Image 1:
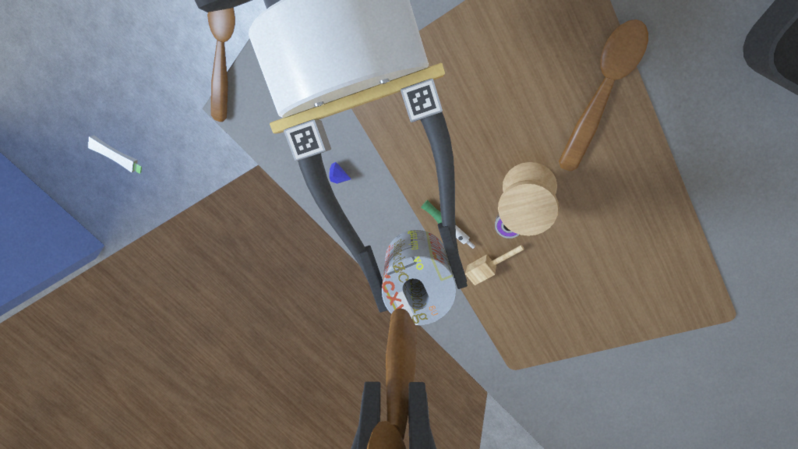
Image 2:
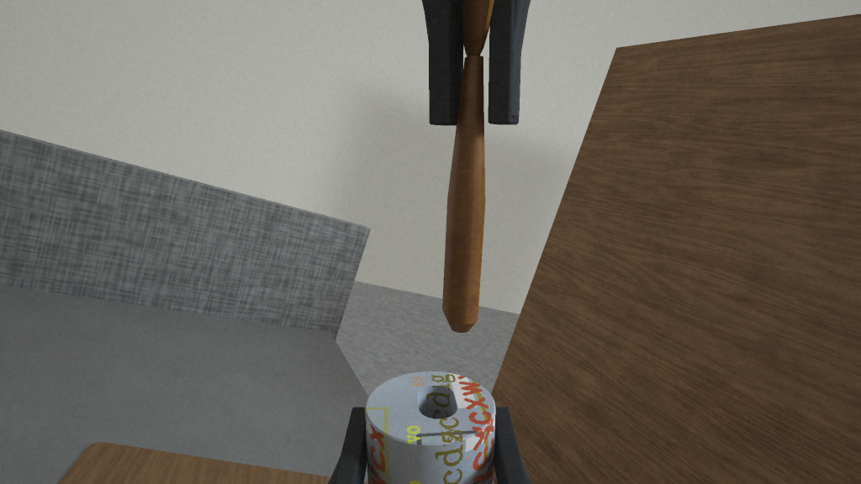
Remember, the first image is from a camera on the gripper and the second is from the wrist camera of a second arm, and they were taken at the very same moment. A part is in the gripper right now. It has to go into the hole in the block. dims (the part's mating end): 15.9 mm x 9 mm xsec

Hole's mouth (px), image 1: (415, 294)
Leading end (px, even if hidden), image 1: (404, 318)
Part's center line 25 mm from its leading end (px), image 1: (402, 347)
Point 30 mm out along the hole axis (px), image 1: (417, 320)
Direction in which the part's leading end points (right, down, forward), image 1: [0.05, -0.29, 0.96]
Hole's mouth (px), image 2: (436, 401)
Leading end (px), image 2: (458, 326)
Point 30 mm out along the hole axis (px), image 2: (436, 310)
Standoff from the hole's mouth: 25.3 mm
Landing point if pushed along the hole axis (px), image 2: (458, 402)
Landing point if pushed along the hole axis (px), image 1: (403, 296)

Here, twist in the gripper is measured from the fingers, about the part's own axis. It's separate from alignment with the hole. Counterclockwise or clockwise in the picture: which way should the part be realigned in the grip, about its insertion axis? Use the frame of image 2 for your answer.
clockwise

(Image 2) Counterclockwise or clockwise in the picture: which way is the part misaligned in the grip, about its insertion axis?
counterclockwise

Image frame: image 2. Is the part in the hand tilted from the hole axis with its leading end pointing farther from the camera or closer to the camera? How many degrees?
1 degree closer

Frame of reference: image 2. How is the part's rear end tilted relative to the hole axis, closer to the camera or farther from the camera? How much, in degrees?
1 degree farther

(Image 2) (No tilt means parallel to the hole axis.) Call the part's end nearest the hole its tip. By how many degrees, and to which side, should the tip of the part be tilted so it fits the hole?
3° to the right

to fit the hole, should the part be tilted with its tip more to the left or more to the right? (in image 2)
right

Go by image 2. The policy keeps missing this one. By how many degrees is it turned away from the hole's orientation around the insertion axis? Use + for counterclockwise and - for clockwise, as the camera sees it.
4°

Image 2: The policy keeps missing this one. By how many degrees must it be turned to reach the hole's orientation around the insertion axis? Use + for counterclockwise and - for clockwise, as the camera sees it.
-4°

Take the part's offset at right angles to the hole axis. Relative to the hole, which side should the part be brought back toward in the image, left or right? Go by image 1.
Right

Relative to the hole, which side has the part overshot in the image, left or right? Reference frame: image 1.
Left
